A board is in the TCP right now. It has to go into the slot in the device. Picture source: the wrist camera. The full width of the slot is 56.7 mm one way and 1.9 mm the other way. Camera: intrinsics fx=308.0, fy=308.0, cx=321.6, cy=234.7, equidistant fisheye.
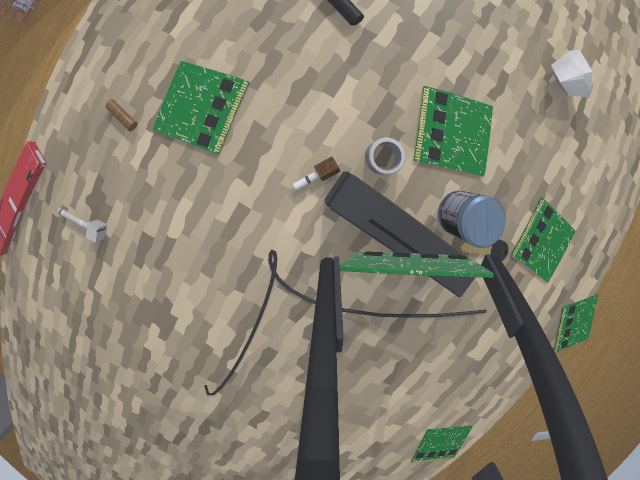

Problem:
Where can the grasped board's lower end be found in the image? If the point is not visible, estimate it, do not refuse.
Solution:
[413, 254]
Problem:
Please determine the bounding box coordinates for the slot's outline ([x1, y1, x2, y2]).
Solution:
[369, 219, 444, 274]
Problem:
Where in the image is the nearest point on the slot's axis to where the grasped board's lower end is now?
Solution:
[414, 252]
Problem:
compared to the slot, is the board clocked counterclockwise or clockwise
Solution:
counterclockwise
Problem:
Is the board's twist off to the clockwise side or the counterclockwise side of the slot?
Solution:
counterclockwise
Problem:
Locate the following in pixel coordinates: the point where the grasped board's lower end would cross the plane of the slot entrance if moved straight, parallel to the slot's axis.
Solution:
[408, 250]
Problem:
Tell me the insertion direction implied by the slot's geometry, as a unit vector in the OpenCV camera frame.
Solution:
[-0.02, -0.21, 0.98]
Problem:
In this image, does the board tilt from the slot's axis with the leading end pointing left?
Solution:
No
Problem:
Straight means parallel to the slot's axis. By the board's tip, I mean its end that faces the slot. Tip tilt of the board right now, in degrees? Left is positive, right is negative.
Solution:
-17°
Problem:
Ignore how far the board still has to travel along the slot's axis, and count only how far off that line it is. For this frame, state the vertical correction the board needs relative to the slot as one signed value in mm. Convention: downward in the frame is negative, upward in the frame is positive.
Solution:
+1.1 mm
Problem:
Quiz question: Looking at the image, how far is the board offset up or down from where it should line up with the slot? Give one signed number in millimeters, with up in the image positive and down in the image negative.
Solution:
-1.1 mm
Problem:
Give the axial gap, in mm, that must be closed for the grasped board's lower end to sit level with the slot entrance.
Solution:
10.2 mm
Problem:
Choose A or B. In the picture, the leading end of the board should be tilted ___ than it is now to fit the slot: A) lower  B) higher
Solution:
B
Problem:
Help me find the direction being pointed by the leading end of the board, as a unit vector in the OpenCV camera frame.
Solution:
[0.28, -0.04, 0.96]
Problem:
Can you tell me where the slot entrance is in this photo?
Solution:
[409, 248]
